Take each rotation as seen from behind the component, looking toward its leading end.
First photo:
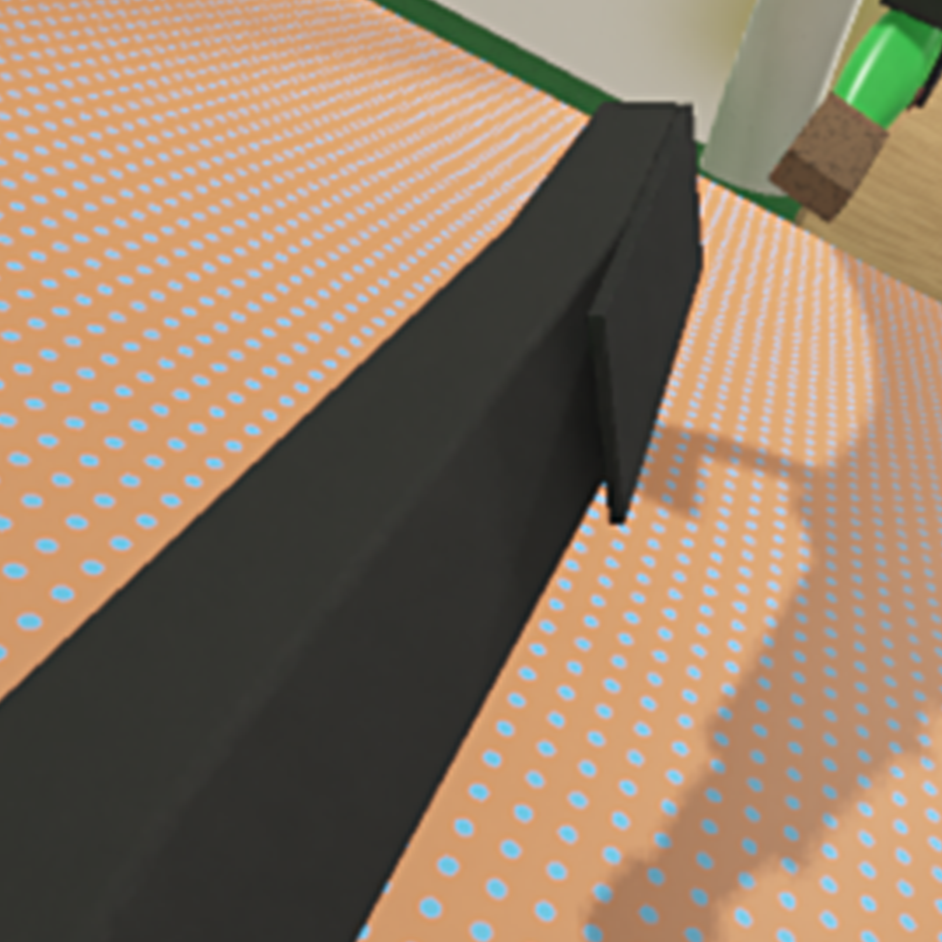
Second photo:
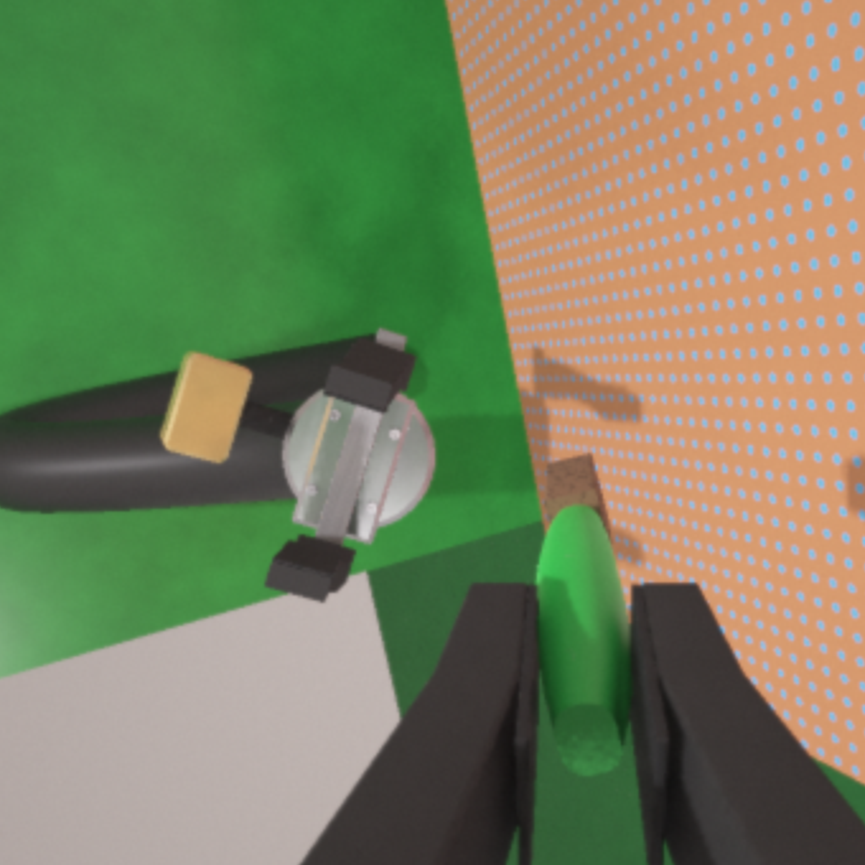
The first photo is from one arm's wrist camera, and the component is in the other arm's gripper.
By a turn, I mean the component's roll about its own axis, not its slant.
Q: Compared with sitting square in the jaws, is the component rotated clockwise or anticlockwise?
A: Anticlockwise
